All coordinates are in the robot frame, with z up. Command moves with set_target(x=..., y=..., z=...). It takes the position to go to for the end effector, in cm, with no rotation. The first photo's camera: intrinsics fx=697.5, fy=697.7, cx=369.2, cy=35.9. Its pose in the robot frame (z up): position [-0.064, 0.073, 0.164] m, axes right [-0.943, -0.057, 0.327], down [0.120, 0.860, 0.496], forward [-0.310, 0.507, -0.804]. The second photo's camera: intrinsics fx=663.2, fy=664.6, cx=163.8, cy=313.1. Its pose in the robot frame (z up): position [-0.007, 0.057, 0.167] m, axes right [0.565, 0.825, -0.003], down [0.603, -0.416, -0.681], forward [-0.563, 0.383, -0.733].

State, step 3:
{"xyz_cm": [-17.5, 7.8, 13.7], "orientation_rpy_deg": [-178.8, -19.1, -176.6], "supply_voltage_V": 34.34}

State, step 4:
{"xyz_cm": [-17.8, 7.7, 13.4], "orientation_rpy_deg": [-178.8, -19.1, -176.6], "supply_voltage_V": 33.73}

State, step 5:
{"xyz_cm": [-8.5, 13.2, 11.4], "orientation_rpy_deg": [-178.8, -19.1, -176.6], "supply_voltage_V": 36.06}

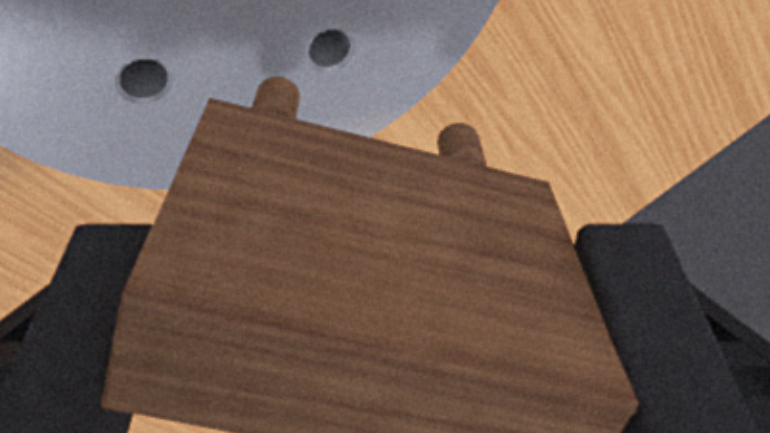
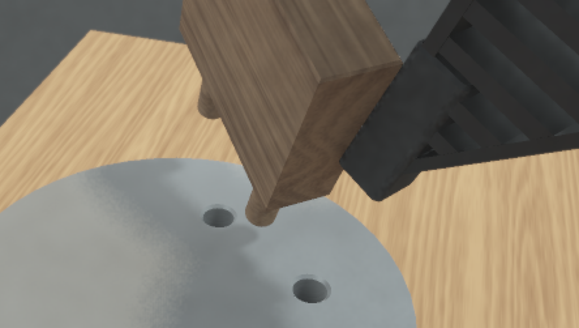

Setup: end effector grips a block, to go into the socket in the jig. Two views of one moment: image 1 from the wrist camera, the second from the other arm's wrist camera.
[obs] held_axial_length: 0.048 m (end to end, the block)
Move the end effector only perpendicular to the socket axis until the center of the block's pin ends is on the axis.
set_target(x=-6.8, y=12.6, z=11.4)
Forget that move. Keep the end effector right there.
set_target(x=-8.5, y=13.2, z=11.4)
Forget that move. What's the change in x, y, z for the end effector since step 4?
[9.3, 5.5, -2.0]
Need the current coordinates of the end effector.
[-8.5, 13.2, 11.4]
